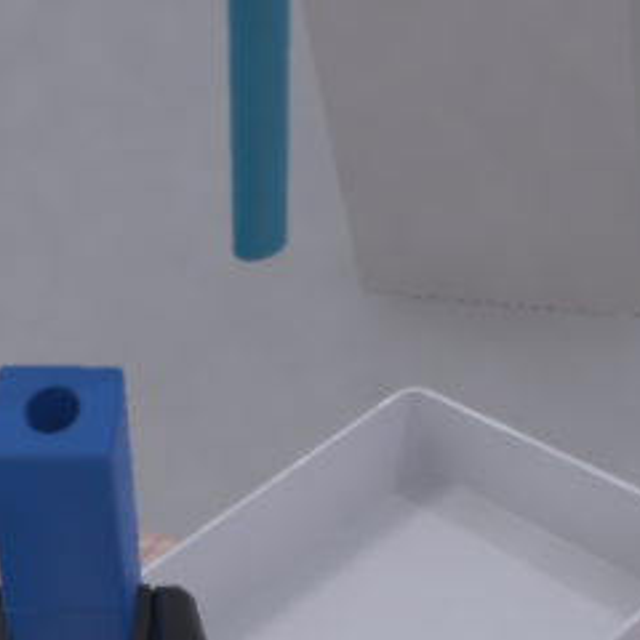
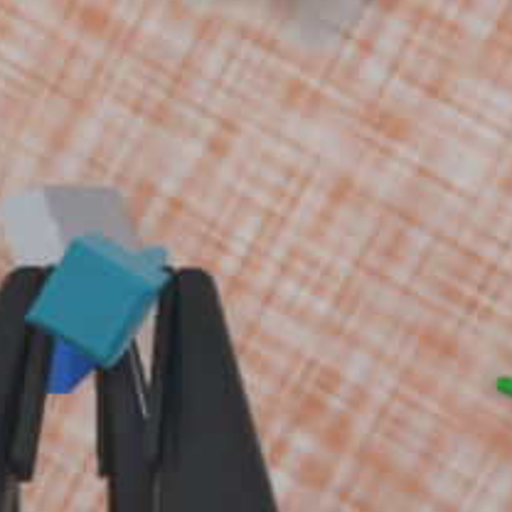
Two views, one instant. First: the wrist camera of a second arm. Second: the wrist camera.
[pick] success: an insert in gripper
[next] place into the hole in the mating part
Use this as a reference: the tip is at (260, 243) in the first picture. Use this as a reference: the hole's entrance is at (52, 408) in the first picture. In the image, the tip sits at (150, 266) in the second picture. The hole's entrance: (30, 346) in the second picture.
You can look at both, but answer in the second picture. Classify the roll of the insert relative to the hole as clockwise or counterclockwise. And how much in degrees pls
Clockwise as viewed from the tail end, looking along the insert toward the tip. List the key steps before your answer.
Across its tip, its midline runs from (136, 258) to (164, 274)
Matched to the hole, that would run from (134, 266) to (166, 266)
So it's rolled about 31° clockwise
Answer: clockwise, 31 deg

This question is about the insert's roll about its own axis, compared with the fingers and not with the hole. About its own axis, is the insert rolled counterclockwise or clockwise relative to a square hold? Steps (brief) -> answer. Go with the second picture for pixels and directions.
Across its tip, its midline runs from (136, 258) to (164, 274)
Square in the fingers, that would run from (134, 266) to (166, 266)
So it's rolled about 31° clockwise
Answer: clockwise

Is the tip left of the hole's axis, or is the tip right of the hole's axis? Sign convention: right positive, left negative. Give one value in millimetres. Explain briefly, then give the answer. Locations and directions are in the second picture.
Tip at (150, 266), hole at (30, 346)
Gap along the axis ≈ 10.7 mm
Pushed straight in, it lands at (157, 262)
Its miss has a component of 129.4 px right
Scale that way ≈ 6.07 px/mm
Offset = 129.4 / 6.07 = 21.3 mm
Answer: 21.3

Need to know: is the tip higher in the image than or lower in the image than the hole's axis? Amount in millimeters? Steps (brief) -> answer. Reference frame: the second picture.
Tip at (150, 266), hole at (30, 346)
Gap along the axis ≈ 10.7 mm
Pushed straight in, it lands at (157, 262)
Its miss has a component of 84.1 px up in the image
Scale that way ≈ 6.01 px/mm
Offset = 84.1 / 6.01 = 14.0 mm
Answer: higher, 14.0 mm

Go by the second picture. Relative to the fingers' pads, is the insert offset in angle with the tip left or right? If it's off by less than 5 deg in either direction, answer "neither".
neither

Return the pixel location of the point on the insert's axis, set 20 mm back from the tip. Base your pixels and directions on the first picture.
(259, 52)

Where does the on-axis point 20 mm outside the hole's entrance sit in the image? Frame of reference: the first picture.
(28, 231)

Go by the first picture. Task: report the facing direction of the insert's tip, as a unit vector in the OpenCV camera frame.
[-0.01, 0.70, 0.71]

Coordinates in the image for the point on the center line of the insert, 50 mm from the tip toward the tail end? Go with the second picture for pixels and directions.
(106, 294)

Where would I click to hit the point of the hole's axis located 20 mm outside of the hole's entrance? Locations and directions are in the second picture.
(3, 363)

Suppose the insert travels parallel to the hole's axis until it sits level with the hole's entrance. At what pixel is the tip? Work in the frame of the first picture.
(260, 332)
